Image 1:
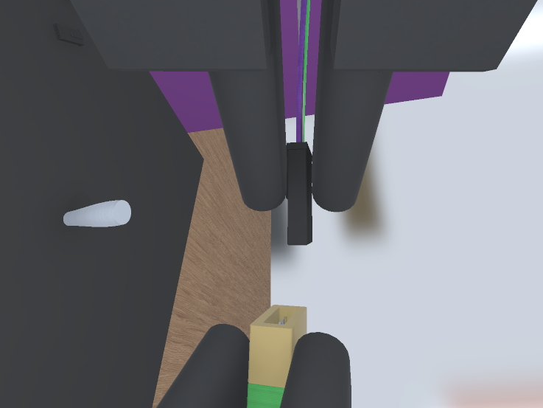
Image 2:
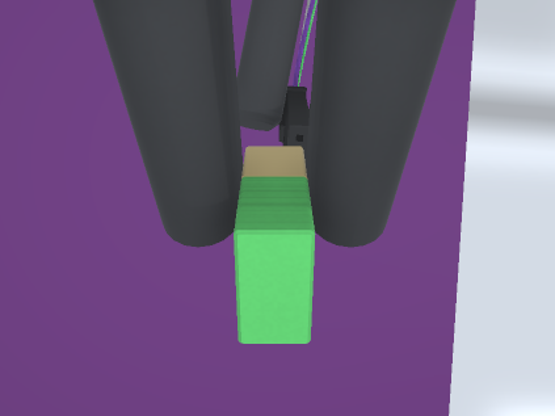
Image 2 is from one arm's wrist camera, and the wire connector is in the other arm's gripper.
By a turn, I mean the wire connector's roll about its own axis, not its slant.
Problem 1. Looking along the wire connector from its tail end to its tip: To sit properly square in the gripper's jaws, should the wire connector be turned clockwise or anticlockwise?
anticlockwise
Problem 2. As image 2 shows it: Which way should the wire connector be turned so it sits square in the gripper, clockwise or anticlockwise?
clockwise
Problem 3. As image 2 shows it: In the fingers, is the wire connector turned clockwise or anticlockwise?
anticlockwise
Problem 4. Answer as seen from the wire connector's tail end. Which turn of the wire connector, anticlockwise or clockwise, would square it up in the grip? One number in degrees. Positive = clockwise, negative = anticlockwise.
-8
